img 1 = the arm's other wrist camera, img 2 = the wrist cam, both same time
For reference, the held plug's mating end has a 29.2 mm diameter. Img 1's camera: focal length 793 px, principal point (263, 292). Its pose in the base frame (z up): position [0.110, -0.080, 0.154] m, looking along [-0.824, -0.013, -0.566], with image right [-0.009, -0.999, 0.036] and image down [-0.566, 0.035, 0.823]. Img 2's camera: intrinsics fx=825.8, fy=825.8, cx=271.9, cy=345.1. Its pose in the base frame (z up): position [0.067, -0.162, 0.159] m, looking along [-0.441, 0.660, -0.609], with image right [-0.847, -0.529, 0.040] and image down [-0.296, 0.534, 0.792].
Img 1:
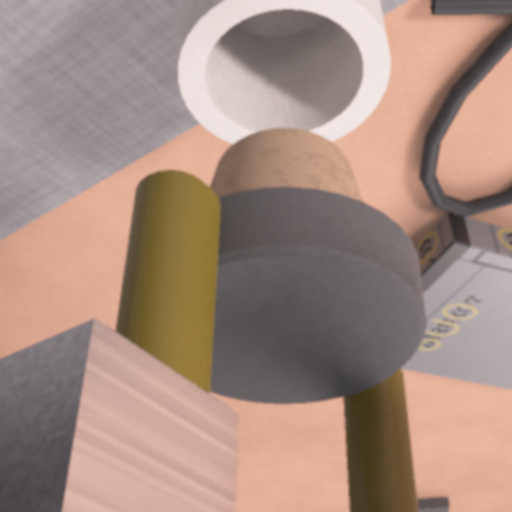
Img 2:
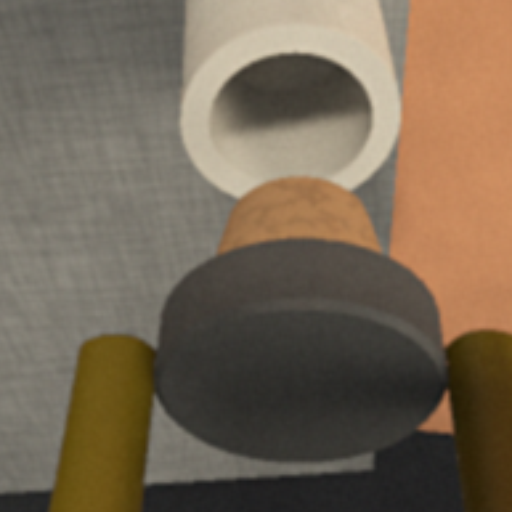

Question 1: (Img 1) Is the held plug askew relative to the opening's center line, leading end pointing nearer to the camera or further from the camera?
Further
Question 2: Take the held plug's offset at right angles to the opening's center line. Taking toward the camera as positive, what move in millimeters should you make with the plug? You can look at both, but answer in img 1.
1 mm
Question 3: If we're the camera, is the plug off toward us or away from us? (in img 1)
away from us
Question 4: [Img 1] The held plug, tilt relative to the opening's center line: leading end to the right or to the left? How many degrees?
Right, 3°
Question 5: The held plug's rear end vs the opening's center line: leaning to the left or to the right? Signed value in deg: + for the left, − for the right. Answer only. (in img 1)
3
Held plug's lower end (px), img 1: (283, 179)
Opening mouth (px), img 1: (284, 77)
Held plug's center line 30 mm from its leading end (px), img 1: (284, 327)
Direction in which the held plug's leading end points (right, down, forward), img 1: [0.01, -0.81, 0.59]
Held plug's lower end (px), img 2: (298, 229)
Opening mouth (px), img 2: (290, 125)
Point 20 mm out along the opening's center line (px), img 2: (297, 202)
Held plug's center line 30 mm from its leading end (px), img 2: (300, 383)
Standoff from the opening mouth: 2.5 cm
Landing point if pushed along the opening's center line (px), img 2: (290, 132)
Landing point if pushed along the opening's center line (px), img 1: (276, 80)
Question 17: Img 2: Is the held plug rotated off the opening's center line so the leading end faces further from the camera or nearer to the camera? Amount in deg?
Nearer, 1°
